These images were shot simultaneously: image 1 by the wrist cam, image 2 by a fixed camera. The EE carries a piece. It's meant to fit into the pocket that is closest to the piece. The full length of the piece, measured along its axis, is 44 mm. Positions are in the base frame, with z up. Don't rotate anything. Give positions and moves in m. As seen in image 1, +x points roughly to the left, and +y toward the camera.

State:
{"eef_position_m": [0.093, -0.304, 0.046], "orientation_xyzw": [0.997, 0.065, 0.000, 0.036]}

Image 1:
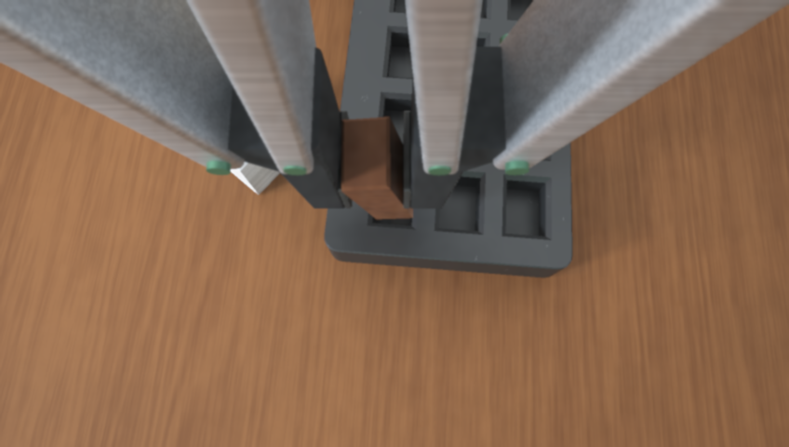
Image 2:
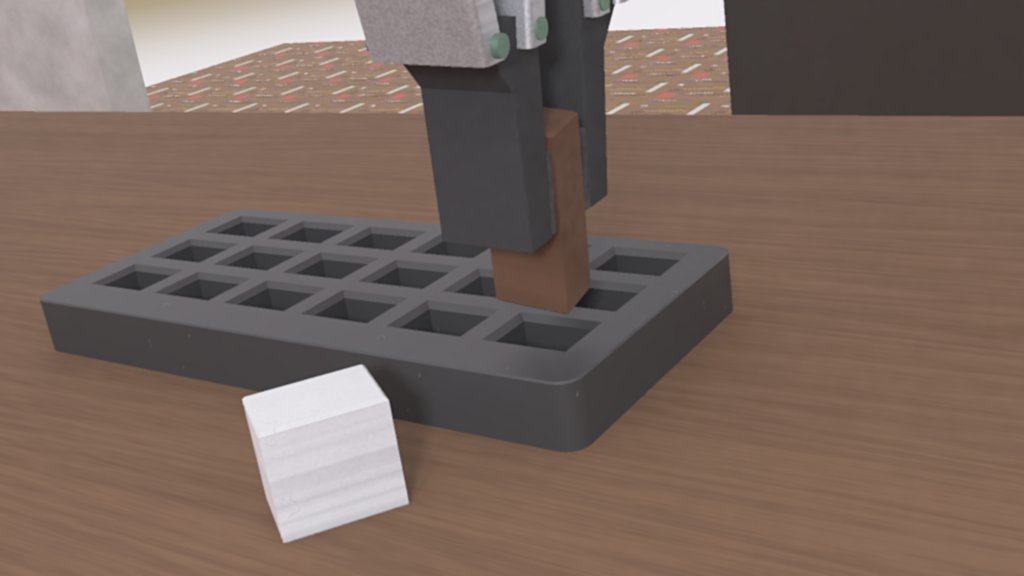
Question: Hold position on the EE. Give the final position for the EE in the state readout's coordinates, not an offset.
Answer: [0.093, -0.304, 0.046]
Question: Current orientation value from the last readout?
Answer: [0.997, 0.065, 0.000, 0.036]
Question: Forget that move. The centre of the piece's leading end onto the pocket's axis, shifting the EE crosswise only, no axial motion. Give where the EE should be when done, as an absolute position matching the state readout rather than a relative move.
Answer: [0.093, -0.306, 0.046]
